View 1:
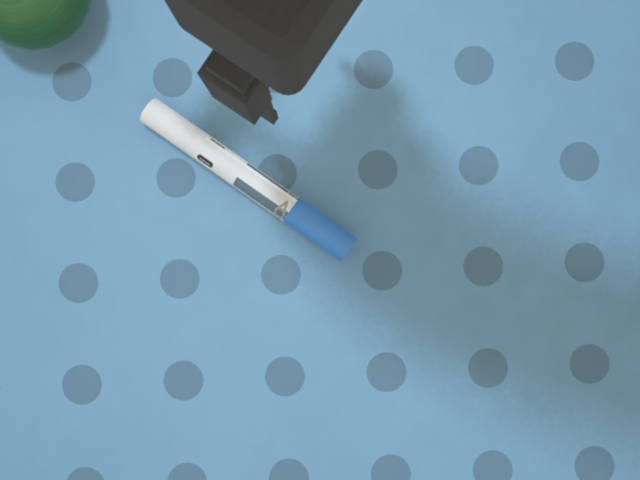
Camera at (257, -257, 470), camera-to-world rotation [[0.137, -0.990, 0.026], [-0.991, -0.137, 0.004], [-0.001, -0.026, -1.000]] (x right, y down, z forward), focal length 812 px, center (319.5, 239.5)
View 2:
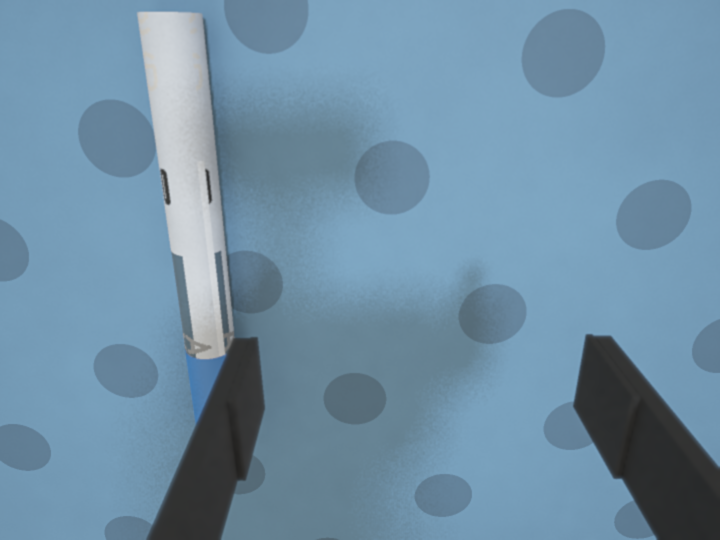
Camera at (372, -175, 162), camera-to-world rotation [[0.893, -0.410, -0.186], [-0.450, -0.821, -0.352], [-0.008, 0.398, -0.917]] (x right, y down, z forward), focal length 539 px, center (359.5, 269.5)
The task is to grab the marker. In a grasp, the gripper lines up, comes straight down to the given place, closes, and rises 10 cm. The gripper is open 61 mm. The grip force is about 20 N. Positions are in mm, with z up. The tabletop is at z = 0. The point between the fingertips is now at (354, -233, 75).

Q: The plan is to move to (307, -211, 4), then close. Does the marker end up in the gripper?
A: Yes.
